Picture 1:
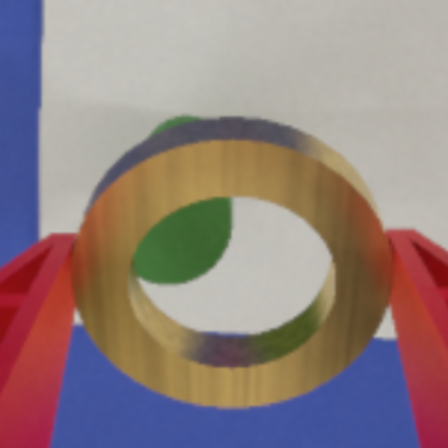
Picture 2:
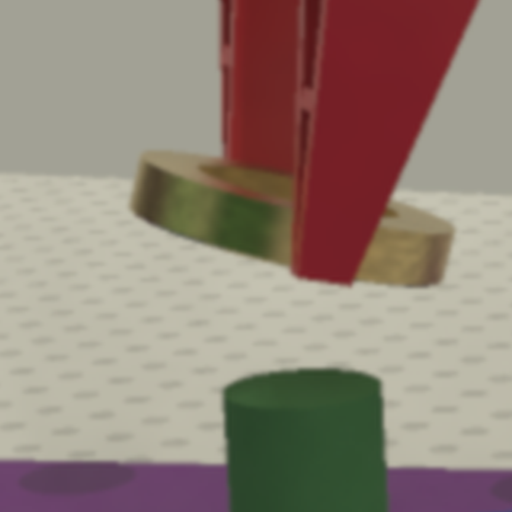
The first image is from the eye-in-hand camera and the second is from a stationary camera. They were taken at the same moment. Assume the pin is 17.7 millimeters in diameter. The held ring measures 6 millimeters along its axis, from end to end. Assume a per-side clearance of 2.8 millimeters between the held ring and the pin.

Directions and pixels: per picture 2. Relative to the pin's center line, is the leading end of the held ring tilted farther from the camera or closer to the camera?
closer
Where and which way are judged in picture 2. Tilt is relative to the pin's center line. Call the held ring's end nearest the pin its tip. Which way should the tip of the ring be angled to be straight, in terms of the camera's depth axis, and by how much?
Away from the camera, 3°
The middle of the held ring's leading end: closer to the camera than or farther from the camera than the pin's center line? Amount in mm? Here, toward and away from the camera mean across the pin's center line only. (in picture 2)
9 mm farther
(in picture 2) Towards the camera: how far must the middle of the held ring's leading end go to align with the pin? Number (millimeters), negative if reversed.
9
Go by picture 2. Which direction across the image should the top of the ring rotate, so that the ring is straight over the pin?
Left
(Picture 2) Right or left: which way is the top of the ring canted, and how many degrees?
Right, 17 degrees
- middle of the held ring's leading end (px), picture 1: (232, 257)
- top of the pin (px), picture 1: (166, 222)
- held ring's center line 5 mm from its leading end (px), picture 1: (231, 282)
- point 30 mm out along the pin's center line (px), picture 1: (143, 294)
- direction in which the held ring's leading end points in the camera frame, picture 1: [0.01, -0.45, 0.89]
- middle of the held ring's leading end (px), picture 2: (285, 244)
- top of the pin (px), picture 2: (302, 387)
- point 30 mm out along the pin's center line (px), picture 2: (286, 116)
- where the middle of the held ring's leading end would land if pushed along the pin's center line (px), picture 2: (293, 369)
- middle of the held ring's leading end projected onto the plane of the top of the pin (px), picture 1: (232, 228)
